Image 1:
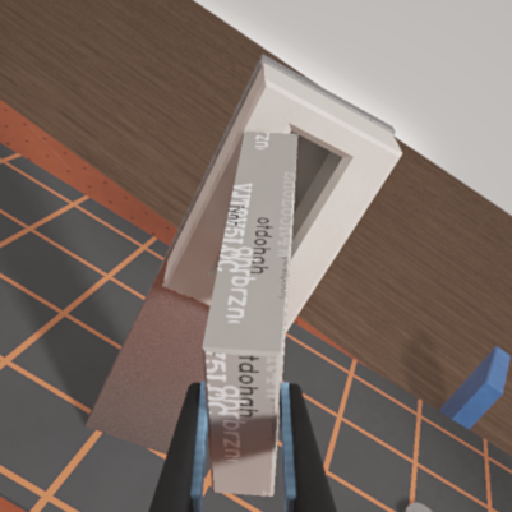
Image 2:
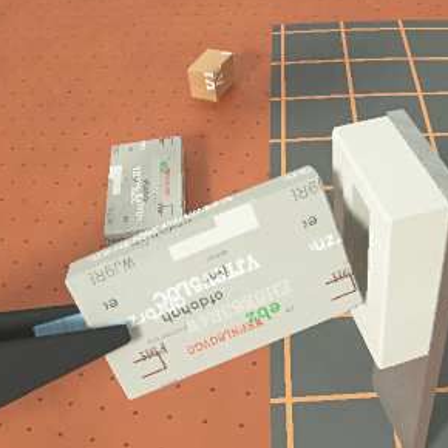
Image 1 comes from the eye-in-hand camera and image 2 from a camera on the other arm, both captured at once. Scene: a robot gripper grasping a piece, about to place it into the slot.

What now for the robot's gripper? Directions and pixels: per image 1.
Swing the piece's back end 6 degrees right and 8 degrees towards the camera, pivoting on its tip. Twist it 26 degrees clockwise, as seen from its back end. Move the piece 1.8 mm right and 5.5 mm away from the camera. Then guide it straight in.
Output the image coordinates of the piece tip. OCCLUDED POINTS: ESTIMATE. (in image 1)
(269, 206)
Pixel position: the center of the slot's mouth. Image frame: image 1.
(276, 218)
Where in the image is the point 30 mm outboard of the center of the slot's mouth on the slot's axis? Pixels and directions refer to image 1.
(280, 270)
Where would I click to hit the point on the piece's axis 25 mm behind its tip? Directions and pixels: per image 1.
(262, 262)
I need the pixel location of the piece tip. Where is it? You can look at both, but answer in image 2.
(338, 234)
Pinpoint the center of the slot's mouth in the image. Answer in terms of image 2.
(355, 250)
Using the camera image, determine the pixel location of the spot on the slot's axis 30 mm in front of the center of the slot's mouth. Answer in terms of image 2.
(260, 276)
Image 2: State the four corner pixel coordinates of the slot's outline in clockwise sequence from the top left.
(346, 175), (367, 211), (363, 316), (346, 281)
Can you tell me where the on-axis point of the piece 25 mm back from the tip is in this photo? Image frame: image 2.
(261, 265)
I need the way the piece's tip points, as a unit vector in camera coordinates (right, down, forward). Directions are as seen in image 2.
[0.92, -0.38, 0.10]
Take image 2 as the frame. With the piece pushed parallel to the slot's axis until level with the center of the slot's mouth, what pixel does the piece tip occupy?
(350, 231)
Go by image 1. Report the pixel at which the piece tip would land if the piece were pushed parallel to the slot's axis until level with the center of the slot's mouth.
(269, 201)
